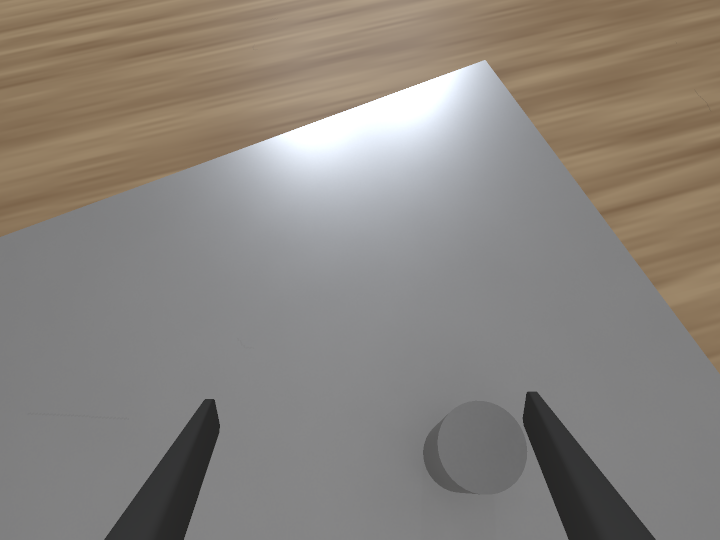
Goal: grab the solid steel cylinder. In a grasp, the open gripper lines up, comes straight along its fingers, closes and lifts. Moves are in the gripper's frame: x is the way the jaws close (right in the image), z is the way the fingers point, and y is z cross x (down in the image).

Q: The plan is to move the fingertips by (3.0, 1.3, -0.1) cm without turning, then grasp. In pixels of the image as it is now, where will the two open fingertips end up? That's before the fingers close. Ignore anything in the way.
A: (333, 448) and (631, 442)

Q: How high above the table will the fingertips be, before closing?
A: 3.9 cm

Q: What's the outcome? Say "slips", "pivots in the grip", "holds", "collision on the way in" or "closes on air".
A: holds
